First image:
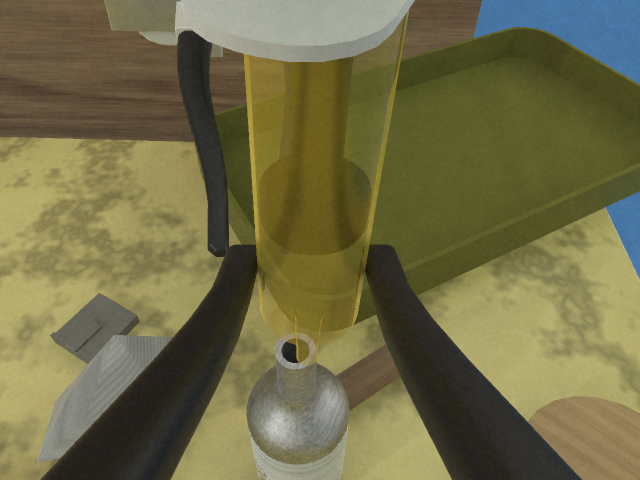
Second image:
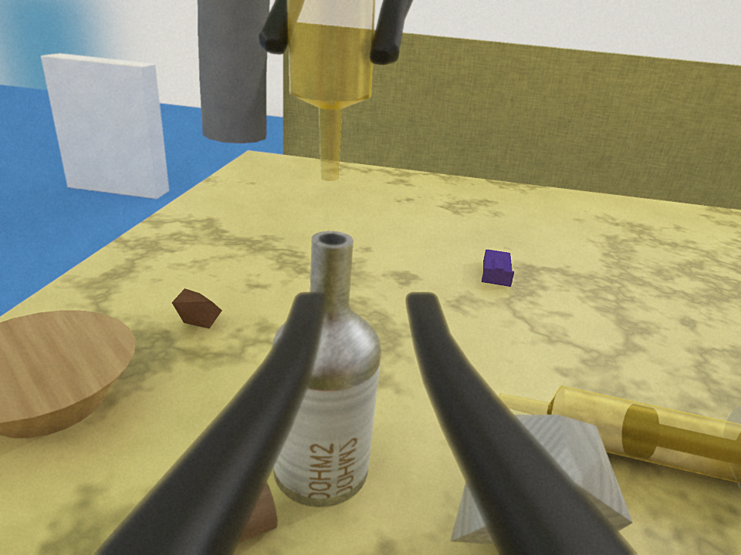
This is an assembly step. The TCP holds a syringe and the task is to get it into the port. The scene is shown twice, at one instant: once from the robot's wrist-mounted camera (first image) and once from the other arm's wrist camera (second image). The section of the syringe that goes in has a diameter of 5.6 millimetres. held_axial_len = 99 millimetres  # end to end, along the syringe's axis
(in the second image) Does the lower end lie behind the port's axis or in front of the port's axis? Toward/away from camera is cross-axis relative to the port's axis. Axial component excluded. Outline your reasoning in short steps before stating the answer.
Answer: The second image: lower end at (329, 178), port at (332, 239)
The first image: lower end at (306, 357), port at (295, 350)
Let g be the gap along the axis, d the offset away from the second image's camera, and s the offset to the right in the second image
s ≈ -1.5 mm
In the second image it looks 15.4 mm out along the axis: 0.91 g + 0.41 d = 15.4
In the first image it looks -1.6 mm out along the axis: 0.51 g - 0.86 d - 0.09 s = -1.6
Solving: g = 12.6 mm, d = 9.5 mm
Answer: Behind

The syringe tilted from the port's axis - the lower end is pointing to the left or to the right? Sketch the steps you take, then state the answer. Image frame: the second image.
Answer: Lower end at (329, 178)
30 mm back along its center line: (331, 50)
If it were straight, that would be at (335, 50)
The difference has a component of 4.3 px to the left
At about 4.43 px/mm, that's 4.3 / 4.43 = 1.0 mm
Its rear end leans asin(1.0 / 30) = 2° that way, so its lower end points to the right
Answer: Right

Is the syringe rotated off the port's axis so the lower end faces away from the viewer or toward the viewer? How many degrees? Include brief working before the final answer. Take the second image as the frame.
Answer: If it were straight, the syringe would be seen about 73° from end-on
It's seen about 73° from end-on
Its rear end leans 73 - 73 = 0°
Answer: 0 degrees
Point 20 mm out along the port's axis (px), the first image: (293, 304)
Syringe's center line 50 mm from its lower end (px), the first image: (315, 191)
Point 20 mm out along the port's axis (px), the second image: (336, 160)
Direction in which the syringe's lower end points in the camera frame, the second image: [-0.05, 0.88, 0.47]
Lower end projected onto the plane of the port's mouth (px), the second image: (327, 224)
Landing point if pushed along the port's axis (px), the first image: (307, 383)

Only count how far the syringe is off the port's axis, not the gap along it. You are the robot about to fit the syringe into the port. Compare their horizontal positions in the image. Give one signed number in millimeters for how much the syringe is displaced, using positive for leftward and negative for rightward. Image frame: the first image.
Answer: -2.6 mm

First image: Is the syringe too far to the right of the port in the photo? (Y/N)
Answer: Y
